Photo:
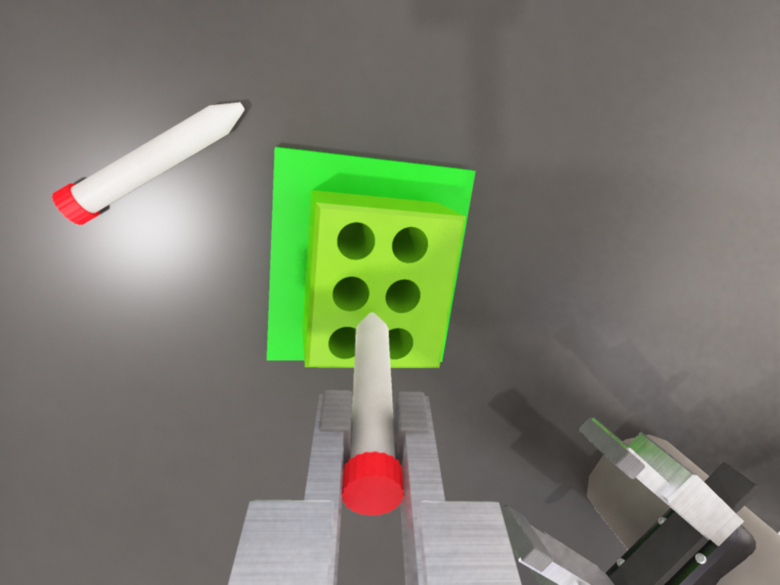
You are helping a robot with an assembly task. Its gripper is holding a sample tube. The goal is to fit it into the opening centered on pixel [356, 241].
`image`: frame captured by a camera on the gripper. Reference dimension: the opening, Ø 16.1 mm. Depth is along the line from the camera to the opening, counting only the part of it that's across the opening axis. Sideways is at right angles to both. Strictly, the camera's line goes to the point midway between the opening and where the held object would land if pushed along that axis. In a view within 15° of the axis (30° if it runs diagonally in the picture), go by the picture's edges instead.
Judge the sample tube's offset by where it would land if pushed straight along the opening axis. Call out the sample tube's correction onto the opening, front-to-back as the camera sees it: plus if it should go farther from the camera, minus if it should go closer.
-32.1 mm
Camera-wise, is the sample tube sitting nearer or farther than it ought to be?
farther
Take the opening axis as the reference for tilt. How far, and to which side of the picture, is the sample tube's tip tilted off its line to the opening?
13° to the right
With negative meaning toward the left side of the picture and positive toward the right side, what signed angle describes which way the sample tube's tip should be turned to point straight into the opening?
-13°
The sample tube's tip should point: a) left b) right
a
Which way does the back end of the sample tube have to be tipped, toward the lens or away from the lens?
Toward the lens
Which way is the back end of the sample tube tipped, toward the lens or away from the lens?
Away from the lens
